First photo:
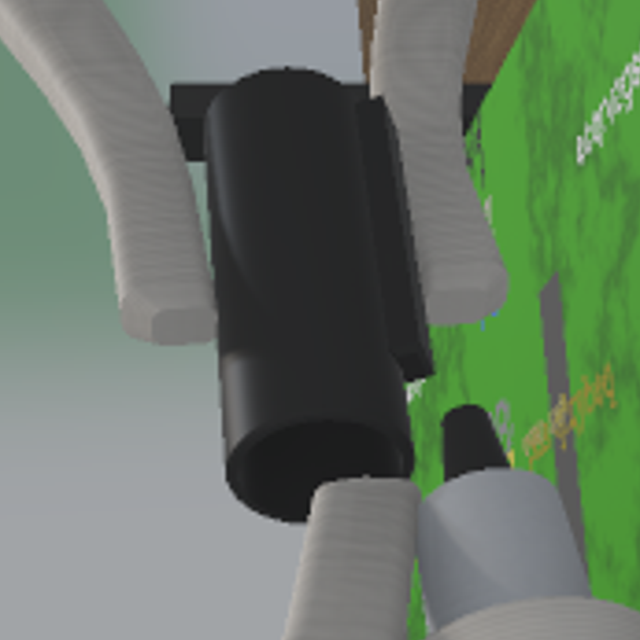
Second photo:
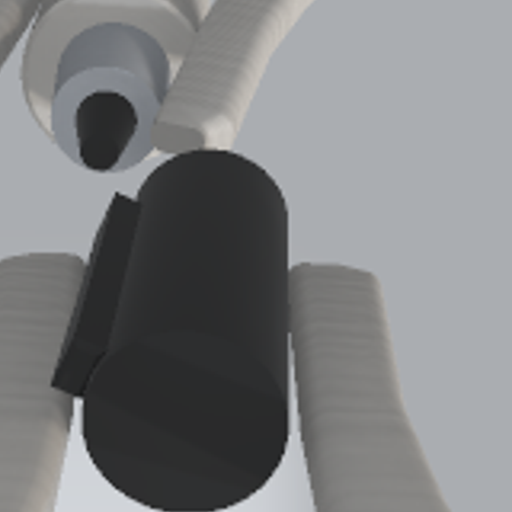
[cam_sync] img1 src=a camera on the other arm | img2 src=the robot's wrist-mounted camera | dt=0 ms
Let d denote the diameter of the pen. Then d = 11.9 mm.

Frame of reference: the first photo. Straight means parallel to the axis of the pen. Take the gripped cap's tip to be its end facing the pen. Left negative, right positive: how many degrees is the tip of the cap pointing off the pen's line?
-3°
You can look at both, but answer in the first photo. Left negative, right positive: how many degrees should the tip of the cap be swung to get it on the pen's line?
3°
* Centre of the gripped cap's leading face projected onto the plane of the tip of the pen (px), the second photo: (209, 219)
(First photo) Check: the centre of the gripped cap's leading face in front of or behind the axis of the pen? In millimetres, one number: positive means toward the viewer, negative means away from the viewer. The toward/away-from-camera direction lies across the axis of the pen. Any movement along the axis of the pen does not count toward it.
-4
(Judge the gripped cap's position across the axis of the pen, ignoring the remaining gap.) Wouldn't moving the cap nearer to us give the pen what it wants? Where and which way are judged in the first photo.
Yes
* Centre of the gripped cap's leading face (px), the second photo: (209, 222)
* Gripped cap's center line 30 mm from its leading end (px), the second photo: (190, 373)
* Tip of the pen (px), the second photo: (99, 152)
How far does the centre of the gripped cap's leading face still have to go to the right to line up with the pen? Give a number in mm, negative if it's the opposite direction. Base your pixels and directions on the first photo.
11
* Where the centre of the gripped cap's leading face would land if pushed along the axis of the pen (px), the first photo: (322, 480)
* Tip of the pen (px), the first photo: (464, 419)
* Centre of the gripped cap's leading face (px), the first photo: (321, 471)
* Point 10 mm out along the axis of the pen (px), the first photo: (441, 321)
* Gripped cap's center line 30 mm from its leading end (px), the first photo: (292, 193)
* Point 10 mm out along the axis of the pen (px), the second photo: (92, 193)
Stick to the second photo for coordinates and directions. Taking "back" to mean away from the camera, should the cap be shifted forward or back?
forward
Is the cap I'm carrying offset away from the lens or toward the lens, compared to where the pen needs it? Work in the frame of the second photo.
It's offset away from the lens.
